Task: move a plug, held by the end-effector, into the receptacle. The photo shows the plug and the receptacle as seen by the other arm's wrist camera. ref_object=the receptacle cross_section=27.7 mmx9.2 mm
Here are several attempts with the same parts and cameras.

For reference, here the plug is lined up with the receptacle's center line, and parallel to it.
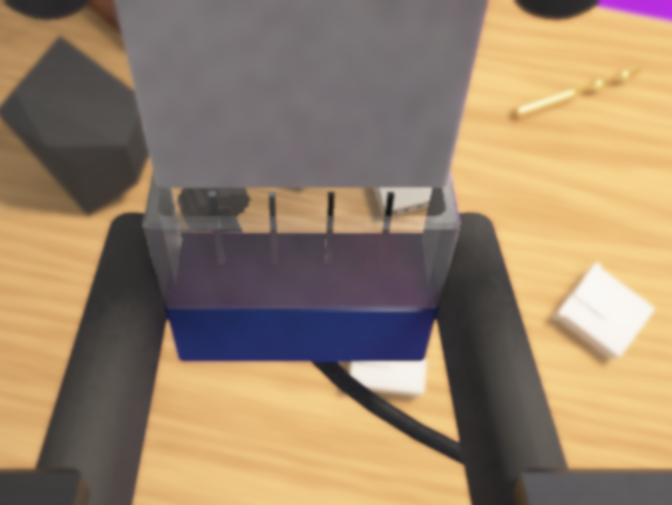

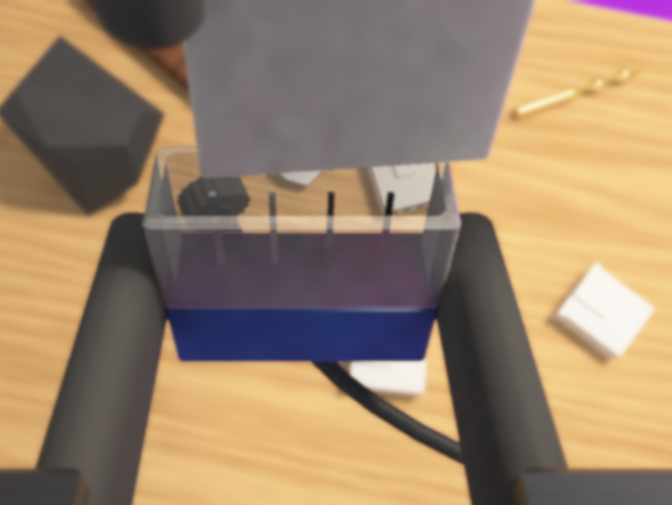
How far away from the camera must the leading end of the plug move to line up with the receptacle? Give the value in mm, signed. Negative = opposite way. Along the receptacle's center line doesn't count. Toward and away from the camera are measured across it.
-1.3
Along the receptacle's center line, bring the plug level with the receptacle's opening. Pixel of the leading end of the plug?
(339, 174)
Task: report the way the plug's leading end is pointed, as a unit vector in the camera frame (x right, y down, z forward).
[-0.02, 0.61, 0.80]

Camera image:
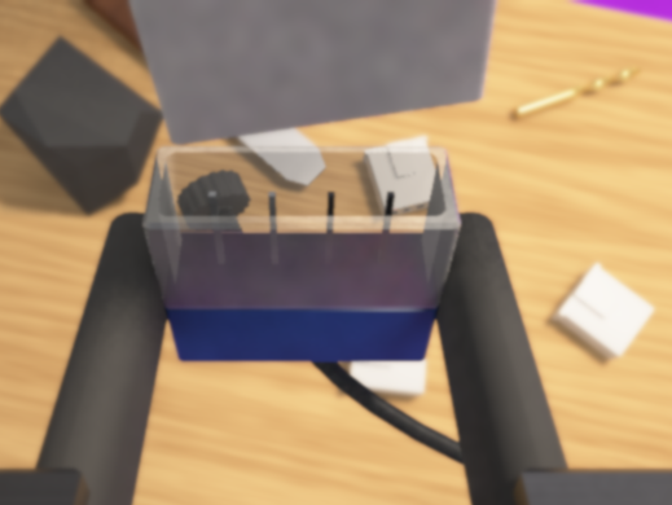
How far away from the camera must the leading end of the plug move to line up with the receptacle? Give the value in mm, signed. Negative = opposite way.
-0.8
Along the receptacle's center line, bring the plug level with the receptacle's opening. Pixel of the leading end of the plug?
(319, 177)
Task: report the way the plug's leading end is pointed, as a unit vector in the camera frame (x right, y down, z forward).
[0.08, 0.60, 0.80]

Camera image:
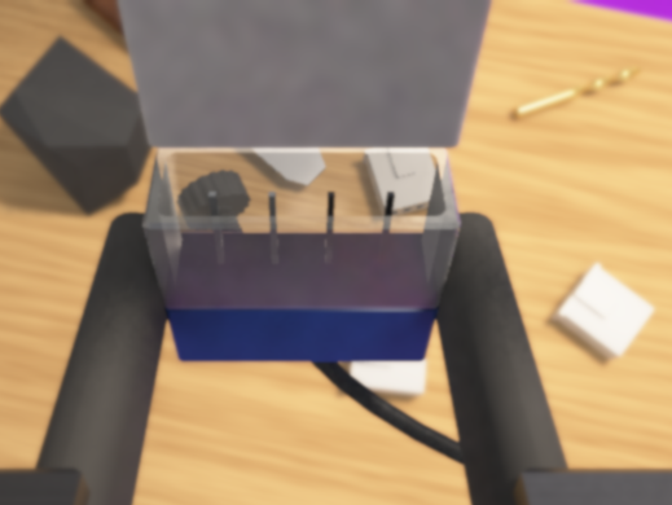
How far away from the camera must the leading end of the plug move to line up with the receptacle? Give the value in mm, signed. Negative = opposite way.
0.0
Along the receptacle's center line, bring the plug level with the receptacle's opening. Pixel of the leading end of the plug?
(303, 183)
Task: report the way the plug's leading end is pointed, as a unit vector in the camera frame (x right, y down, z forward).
[0.00, 0.60, 0.80]

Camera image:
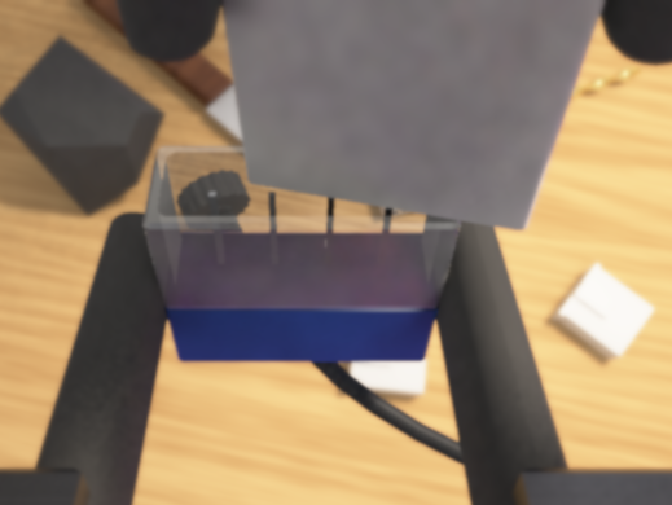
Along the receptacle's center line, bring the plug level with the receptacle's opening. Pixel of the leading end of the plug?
(388, 182)
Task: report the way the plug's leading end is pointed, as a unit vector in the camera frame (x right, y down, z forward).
[0.04, 0.55, 0.83]

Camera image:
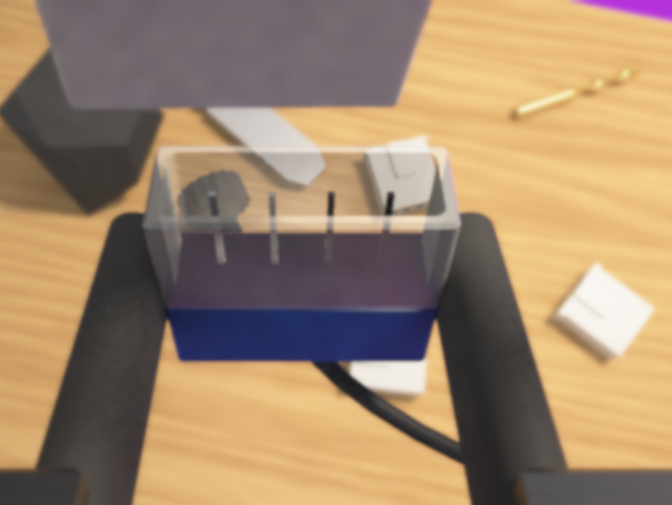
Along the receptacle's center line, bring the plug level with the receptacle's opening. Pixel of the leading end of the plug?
(246, 182)
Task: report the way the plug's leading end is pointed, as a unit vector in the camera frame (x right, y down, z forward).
[-0.09, 0.37, 0.93]

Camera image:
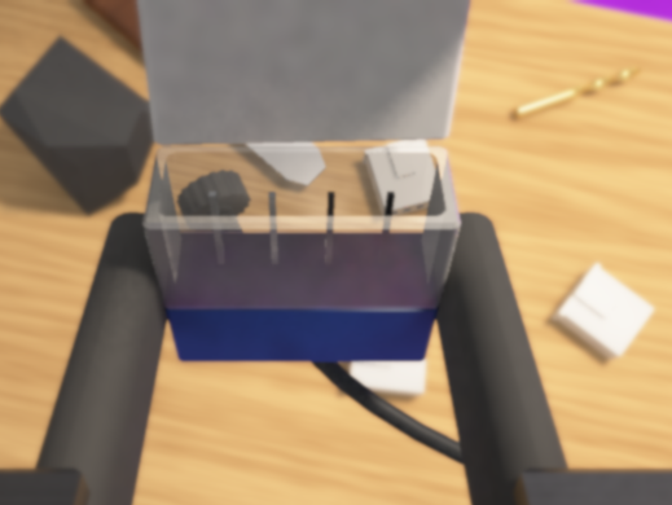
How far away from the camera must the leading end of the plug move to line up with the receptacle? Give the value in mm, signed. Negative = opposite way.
-2.4
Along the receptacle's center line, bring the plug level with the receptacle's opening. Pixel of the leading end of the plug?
(300, 166)
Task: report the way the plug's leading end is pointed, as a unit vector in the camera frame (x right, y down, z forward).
[-0.02, 0.78, 0.62]
